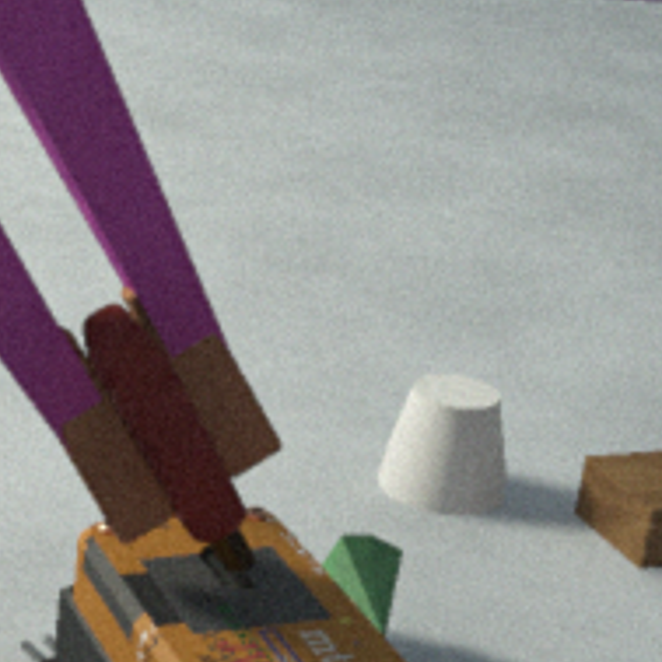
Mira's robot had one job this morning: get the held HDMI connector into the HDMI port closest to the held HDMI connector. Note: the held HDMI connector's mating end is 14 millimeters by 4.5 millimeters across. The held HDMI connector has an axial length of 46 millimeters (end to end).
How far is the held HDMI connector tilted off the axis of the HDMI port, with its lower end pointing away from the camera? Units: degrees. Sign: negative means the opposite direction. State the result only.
15
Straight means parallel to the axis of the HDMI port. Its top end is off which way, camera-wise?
Toward the camera.
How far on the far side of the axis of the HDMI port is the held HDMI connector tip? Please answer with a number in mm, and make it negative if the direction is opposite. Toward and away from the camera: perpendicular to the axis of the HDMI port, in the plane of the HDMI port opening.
1
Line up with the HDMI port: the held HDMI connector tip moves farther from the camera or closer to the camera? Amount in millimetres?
Closer, 1 mm
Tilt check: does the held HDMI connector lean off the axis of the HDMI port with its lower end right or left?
Right
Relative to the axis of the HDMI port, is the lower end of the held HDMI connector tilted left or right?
Right
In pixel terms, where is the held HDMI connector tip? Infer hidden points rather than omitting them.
(229, 550)
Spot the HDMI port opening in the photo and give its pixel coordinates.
(223, 567)
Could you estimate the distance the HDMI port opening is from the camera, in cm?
30.3 cm
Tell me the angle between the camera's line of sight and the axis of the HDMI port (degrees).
62°
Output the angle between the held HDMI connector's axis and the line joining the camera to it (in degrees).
53°
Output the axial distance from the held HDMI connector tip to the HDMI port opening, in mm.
3 mm
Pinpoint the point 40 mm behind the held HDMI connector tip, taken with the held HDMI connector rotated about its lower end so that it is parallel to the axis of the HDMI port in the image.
(256, 318)
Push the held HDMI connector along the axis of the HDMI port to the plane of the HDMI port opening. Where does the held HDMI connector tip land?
(227, 566)
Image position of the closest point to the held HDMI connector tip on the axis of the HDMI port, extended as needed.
(225, 551)
